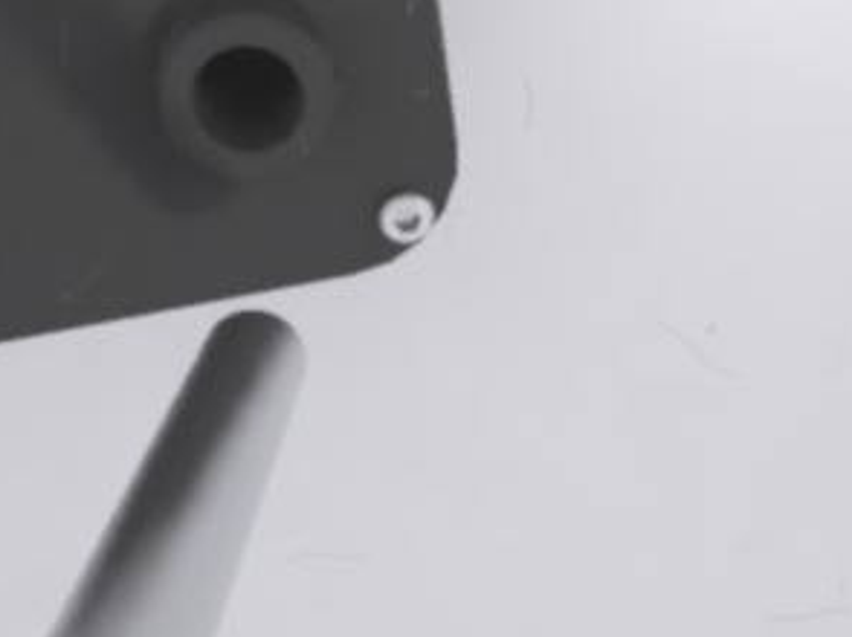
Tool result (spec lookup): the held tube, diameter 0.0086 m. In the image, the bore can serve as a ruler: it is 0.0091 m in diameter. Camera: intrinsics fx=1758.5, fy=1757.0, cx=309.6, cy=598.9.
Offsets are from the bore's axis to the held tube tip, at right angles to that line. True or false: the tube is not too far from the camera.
False
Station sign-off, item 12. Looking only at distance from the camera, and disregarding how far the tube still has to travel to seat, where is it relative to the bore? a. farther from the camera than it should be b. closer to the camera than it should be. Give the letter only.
a
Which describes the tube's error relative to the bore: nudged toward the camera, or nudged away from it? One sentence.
It's nudged away from the camera.
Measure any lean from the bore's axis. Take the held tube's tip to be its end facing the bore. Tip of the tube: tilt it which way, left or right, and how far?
7° to the left
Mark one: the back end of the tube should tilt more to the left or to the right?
right
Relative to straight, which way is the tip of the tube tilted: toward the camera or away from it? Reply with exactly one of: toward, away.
away
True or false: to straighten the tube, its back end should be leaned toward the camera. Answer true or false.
false
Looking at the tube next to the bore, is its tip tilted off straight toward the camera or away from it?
Its tip is tilted off away from the camera.
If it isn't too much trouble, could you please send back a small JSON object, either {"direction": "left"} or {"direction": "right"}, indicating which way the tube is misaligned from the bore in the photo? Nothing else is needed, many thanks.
{"direction": "right"}
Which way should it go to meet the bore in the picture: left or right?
Left
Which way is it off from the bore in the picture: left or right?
Right
